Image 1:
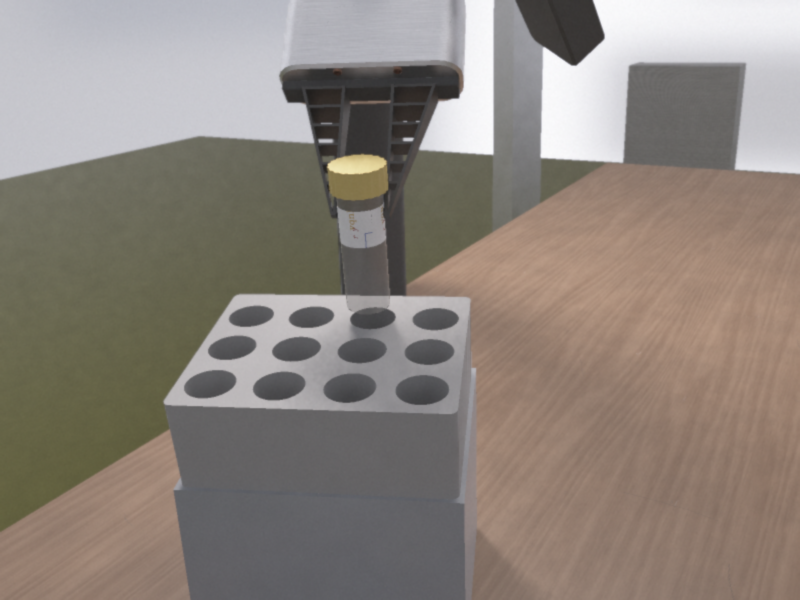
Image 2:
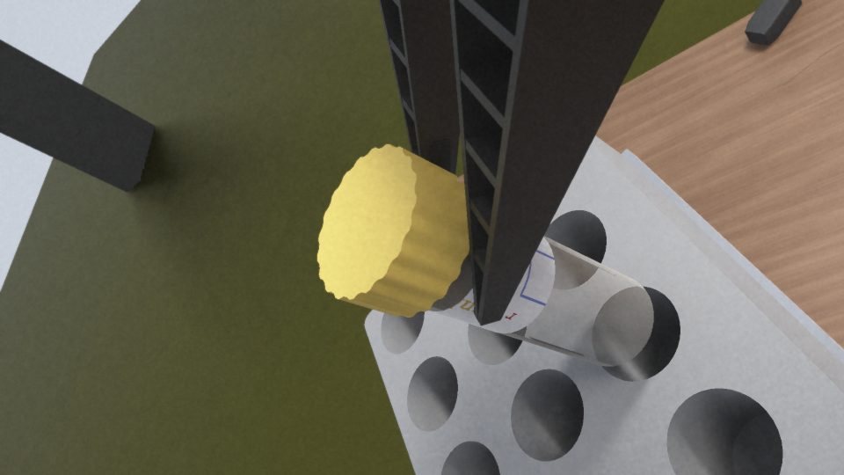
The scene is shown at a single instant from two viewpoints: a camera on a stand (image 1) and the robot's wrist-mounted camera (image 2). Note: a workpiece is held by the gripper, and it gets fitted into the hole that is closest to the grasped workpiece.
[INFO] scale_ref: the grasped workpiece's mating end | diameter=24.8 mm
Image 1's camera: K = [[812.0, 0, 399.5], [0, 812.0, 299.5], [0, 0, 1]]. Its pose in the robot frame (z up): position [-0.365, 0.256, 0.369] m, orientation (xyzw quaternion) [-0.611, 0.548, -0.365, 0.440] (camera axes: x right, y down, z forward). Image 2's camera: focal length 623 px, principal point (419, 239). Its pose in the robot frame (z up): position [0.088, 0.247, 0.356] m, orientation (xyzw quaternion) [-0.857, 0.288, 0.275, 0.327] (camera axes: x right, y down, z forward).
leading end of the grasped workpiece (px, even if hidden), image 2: (613, 320)
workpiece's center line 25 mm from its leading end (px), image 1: (365, 265)
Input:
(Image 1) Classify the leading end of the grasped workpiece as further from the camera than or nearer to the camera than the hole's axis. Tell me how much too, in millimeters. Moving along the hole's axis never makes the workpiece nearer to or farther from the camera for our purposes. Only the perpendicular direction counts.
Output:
0.2 mm further
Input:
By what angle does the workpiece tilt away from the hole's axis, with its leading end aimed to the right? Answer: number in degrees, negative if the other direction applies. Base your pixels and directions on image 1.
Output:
0
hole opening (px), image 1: (372, 317)
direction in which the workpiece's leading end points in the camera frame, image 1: [0.05, 0.88, 0.47]
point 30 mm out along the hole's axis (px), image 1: (369, 270)
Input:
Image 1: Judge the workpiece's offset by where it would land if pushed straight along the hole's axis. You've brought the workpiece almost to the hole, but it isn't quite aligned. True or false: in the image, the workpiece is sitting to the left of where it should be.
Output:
True
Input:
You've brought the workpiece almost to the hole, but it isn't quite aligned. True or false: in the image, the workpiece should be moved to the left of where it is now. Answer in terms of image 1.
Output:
False
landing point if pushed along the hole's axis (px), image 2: (629, 328)
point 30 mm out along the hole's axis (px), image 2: (568, 304)
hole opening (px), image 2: (633, 332)
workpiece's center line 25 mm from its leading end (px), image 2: (555, 297)
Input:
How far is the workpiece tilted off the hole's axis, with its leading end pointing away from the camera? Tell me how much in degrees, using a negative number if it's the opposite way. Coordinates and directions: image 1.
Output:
1
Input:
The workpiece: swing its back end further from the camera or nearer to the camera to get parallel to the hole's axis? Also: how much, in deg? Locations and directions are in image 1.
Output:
1 deg further
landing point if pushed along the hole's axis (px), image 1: (369, 318)
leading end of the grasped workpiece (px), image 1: (368, 305)
